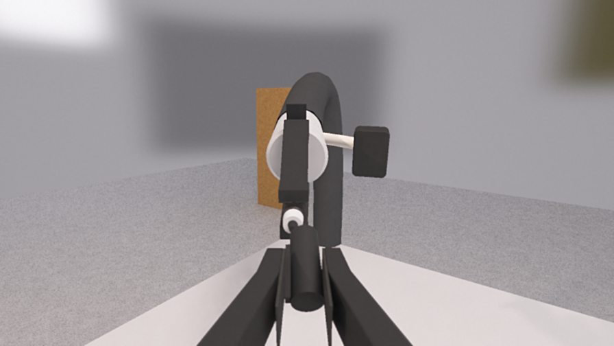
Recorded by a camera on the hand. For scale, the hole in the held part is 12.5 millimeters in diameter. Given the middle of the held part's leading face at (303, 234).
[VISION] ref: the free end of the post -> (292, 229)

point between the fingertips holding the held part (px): (303, 265)
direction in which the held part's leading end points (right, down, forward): [-0.05, -0.57, 0.82]
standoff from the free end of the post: 5 mm
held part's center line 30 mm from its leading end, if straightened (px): (304, 264)
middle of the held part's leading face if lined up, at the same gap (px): (292, 233)
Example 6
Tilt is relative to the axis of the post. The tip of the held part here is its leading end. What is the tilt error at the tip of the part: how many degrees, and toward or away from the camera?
21° toward the camera
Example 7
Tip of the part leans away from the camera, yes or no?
No
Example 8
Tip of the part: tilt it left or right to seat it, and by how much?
Right by 3°
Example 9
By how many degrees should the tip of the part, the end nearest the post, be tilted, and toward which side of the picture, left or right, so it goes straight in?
3° to the right
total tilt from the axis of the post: 21 degrees
